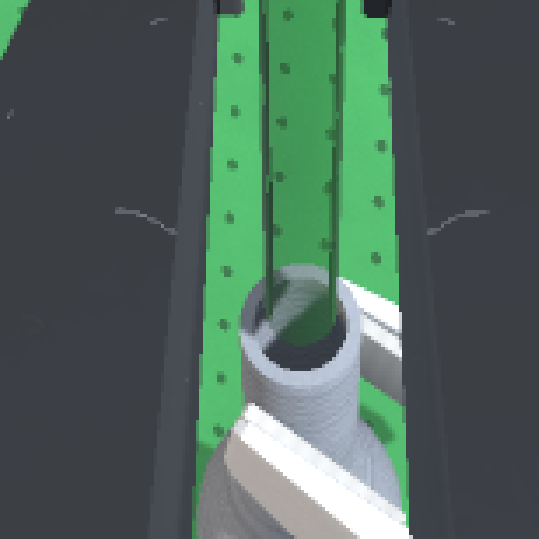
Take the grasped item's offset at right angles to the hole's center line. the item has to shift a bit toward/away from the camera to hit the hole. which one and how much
away, 1.3 mm
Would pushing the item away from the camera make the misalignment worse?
No
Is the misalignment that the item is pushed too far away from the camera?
No
